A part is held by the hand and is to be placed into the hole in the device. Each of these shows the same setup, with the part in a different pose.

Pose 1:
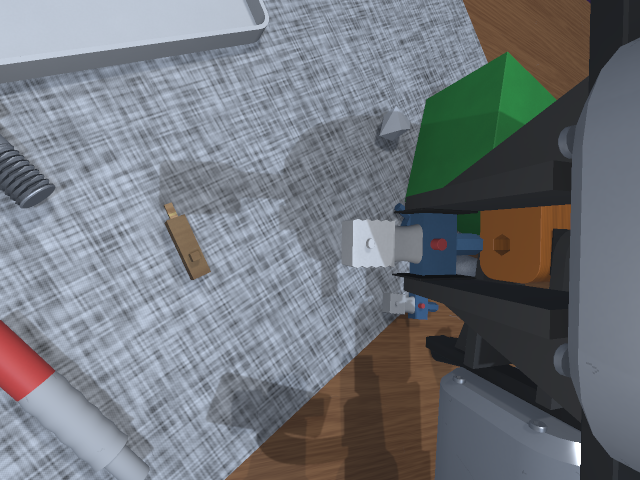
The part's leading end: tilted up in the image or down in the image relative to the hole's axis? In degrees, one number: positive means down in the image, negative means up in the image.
0
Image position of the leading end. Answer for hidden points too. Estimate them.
(476,244)
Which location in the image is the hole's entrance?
(501,244)
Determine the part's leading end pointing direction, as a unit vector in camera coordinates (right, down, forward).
[0.94, 0.01, 0.35]

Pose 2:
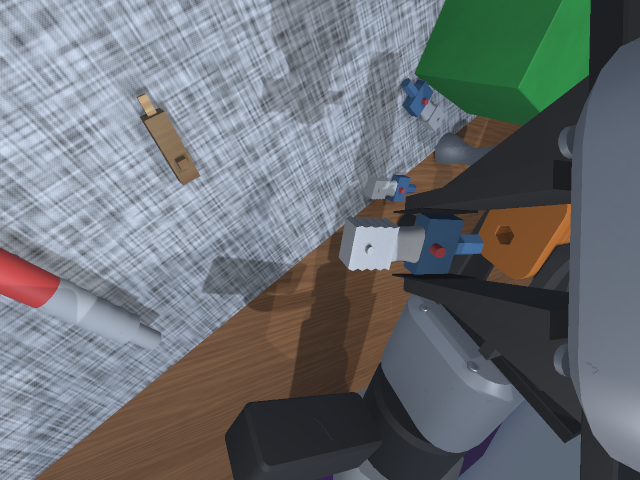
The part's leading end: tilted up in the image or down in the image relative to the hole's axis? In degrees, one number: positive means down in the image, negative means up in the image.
8
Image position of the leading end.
(476,244)
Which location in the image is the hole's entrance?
(504,235)
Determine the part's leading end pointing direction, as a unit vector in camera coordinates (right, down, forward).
[0.94, 0.01, 0.35]

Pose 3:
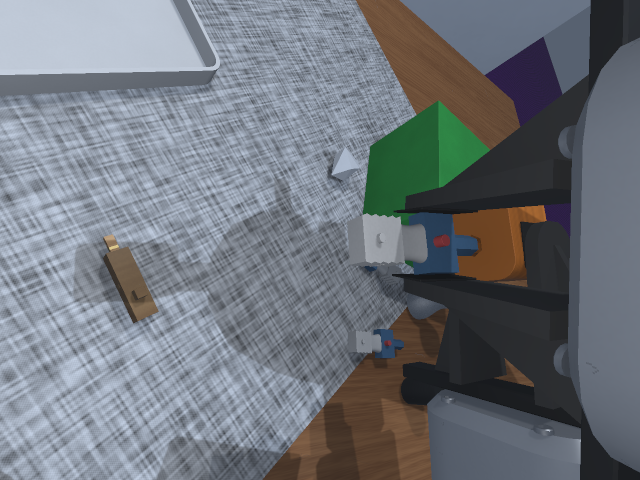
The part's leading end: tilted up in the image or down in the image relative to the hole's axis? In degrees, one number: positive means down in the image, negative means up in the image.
0
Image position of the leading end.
(470,245)
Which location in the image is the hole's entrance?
(472,245)
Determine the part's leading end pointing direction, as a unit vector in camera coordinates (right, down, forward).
[0.87, 0.04, 0.48]

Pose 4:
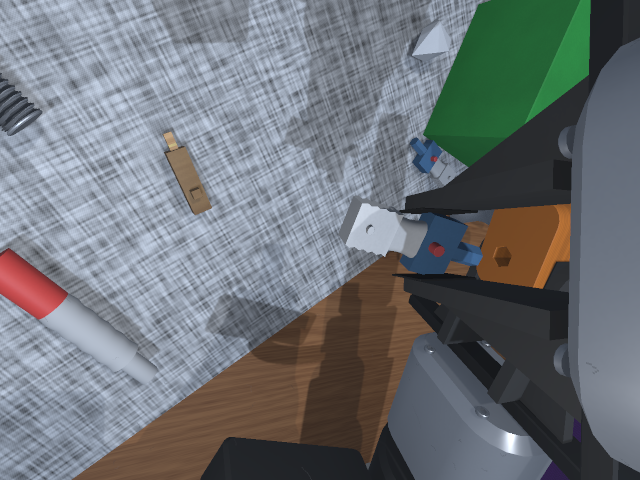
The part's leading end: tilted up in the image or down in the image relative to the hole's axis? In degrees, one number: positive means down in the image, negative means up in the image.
13
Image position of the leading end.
(474,256)
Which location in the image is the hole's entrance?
(502,256)
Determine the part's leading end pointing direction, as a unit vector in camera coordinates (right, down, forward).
[0.91, 0.24, 0.34]

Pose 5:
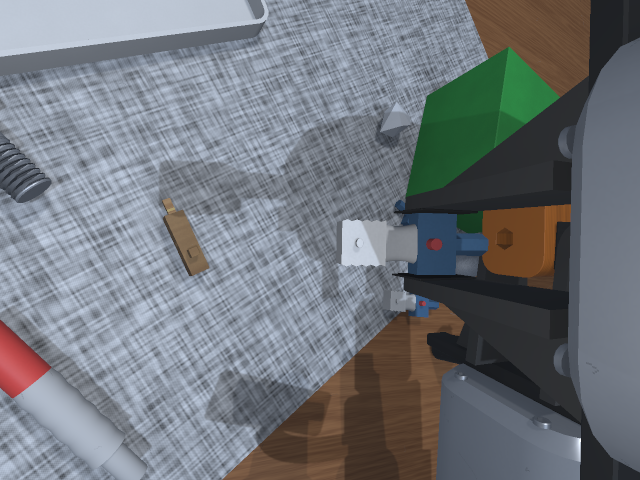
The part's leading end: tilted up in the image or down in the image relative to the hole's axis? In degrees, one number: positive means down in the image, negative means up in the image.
0
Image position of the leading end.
(482,244)
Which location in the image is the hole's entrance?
(504,238)
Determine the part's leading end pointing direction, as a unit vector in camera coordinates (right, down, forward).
[0.99, 0.02, 0.16]

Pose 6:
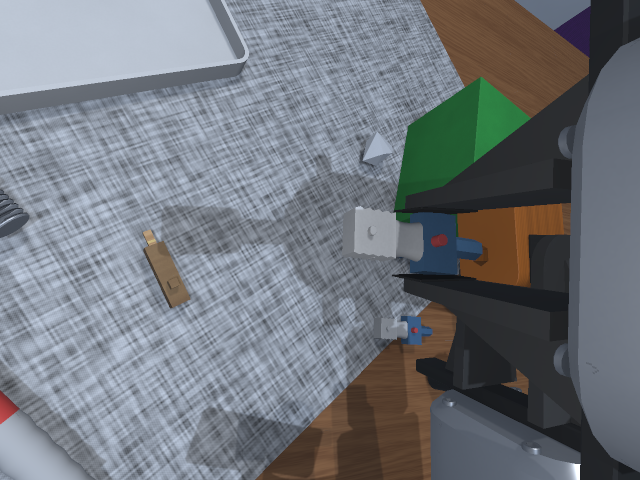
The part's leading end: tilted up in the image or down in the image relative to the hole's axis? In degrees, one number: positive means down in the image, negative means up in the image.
6
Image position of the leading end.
(475,250)
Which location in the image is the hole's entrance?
(479,255)
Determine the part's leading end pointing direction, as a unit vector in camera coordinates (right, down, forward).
[0.92, 0.12, 0.36]

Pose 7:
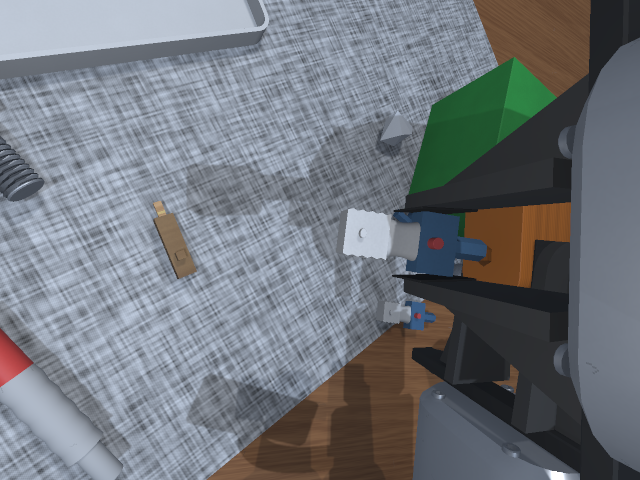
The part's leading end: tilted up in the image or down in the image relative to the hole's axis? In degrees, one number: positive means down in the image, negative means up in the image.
4
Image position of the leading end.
(480,250)
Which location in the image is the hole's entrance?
(483,255)
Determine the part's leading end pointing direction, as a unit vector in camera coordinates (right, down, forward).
[0.97, 0.13, 0.22]

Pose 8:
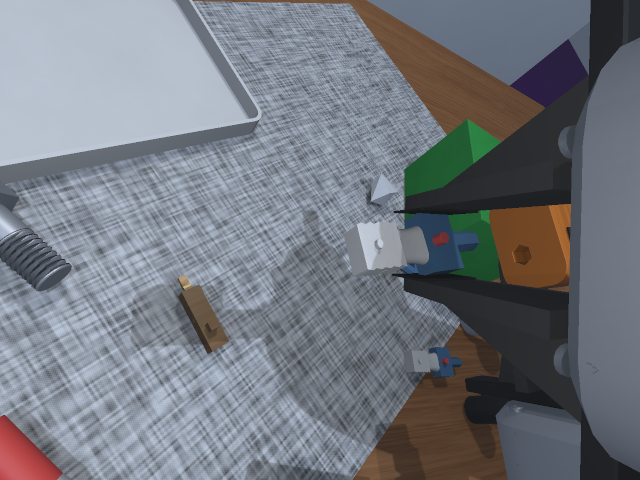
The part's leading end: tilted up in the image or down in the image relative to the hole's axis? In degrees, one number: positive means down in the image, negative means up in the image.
-3
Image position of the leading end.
(470,240)
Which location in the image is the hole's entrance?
(521,254)
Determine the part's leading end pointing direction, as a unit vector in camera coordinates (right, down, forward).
[0.88, -0.06, 0.47]
